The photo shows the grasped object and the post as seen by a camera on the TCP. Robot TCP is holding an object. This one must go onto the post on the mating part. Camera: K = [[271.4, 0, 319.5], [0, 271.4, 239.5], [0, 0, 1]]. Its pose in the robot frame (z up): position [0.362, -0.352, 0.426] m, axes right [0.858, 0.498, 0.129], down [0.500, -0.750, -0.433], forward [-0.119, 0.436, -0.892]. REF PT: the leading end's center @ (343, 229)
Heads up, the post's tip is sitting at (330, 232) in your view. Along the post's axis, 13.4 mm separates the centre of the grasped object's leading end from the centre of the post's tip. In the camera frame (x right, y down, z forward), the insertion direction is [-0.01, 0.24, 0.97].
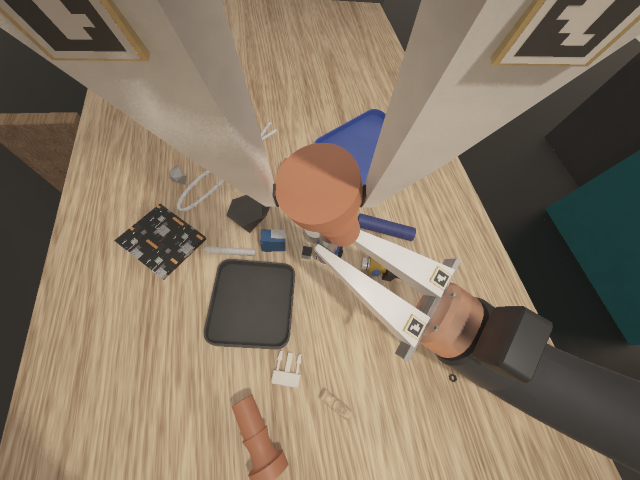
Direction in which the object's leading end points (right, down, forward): [0.23, 0.24, 0.94]
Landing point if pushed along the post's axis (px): (341, 234)
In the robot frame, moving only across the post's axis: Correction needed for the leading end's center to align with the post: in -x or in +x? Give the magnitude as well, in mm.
-x, 8.8 mm
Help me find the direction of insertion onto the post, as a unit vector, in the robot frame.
[0.00, 0.24, -0.97]
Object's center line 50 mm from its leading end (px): (330, 208)
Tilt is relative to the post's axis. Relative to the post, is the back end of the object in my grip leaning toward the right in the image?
No
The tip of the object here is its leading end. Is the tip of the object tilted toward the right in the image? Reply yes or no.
yes
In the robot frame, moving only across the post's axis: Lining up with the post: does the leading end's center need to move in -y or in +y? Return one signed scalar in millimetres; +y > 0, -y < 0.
-3.6
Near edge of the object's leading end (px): (339, 246)
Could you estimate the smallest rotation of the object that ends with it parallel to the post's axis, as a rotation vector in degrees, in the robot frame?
[-7, 12, 3]
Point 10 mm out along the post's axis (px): (331, 229)
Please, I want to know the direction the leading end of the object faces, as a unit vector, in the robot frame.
[0.21, 0.35, -0.91]
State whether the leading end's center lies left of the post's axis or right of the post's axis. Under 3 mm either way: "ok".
Right
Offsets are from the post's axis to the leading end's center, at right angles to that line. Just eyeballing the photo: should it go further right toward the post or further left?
It should go further left.
